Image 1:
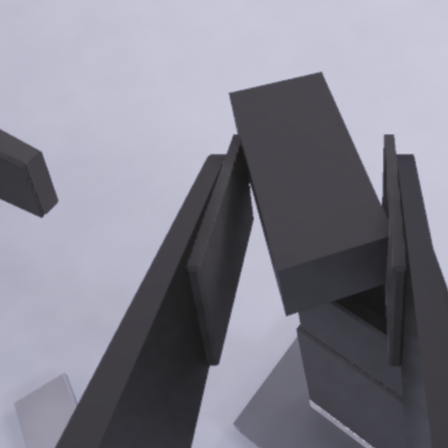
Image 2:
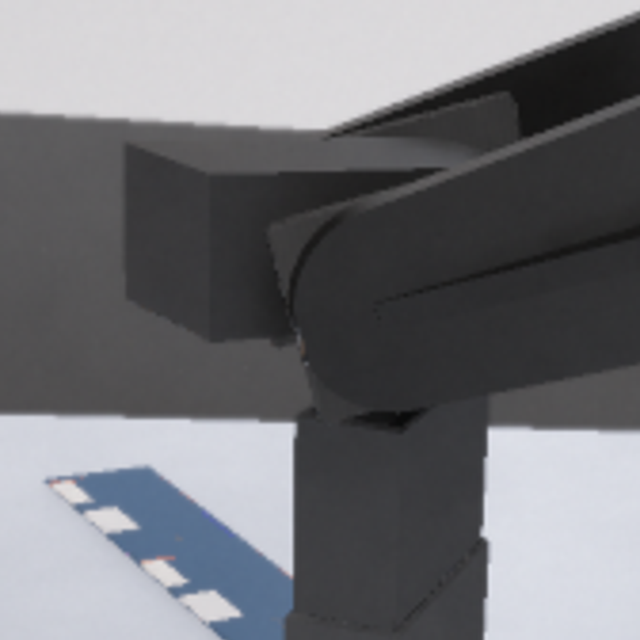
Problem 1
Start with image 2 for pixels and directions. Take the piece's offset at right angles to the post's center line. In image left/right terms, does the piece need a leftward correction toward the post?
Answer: No
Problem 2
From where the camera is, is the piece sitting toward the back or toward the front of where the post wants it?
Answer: front
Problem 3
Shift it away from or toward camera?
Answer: Away
